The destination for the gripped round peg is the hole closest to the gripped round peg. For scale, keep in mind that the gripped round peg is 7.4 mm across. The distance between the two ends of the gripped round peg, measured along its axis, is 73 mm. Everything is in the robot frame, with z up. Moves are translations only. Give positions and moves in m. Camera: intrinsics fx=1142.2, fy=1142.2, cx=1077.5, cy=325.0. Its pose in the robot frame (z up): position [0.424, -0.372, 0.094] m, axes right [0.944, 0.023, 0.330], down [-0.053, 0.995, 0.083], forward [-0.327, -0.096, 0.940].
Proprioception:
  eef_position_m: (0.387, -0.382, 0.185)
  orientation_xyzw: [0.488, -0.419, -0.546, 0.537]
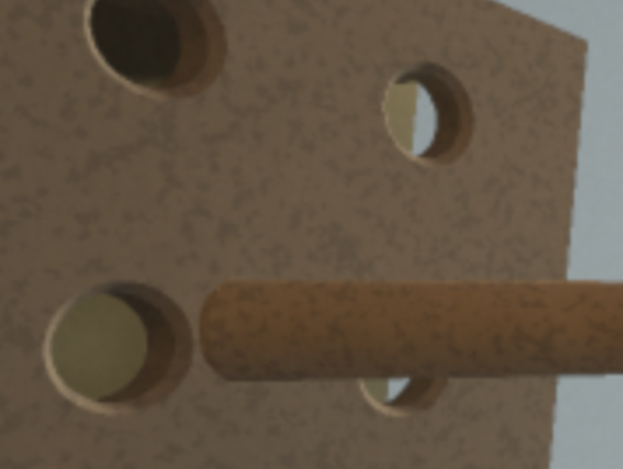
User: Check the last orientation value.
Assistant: [0.488, -0.419, -0.546, 0.537]

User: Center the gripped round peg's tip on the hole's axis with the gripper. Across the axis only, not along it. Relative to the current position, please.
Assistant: (0.000, 0.002, 0.000)
